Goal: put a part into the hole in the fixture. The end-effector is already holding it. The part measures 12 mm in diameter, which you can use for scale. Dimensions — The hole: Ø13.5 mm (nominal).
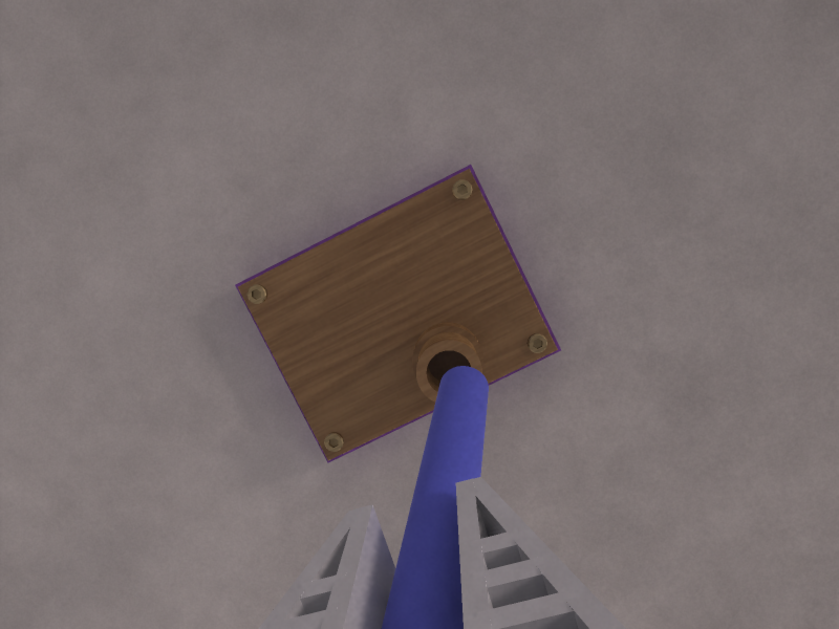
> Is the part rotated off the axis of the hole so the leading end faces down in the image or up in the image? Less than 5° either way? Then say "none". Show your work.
Leading end at (464, 387)
50 mm back along its center line: (439, 534)
If it were straight, that would be at (477, 451)
The difference has a component of 90.0 px down in the image
At about 5.81 px/mm, that's 90.0 / 5.81 = 15.5 mm
Its back end leans asin(15.5 / 50) = 18° that way, so its leading end points up in the image
So: Up

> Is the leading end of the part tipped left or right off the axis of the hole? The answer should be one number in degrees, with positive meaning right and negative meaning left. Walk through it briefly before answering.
Leading end at (464, 387)
50 mm back along its center line: (439, 534)
If it were straight, that would be at (477, 451)
The difference has a component of 36.1 px left
At about 6.0 px/mm, that's 36.1 / 6.0 = 6.0 mm
Its back end leans asin(6.0 / 50) = 7° that way, so its leading end points right
So: 7

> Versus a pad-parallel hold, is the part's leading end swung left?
No

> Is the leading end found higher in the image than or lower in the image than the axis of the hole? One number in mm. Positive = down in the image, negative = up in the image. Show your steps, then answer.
Leading end at (464, 387), hole at (449, 372)
Gap along the axis ≈ 30.6 mm
Pushed straight in, it lands at (459, 365)
Its miss has a component of 7.0 px up in the image
Scale that way ≈ 3.34 px/mm
Offset = 7.0 / 3.34 = 2.1 mm
So: -2.1

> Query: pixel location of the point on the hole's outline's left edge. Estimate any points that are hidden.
(426, 372)

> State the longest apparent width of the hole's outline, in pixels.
45 px

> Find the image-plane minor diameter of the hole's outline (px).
44 px

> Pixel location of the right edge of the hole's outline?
(471, 373)

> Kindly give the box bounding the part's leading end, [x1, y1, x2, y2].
[440, 366, 488, 408]

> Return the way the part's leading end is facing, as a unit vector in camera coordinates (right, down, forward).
[0.15, -0.39, 0.91]

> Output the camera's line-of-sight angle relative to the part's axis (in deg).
30°

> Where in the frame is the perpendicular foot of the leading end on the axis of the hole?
(451, 395)

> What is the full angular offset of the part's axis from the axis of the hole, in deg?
19°
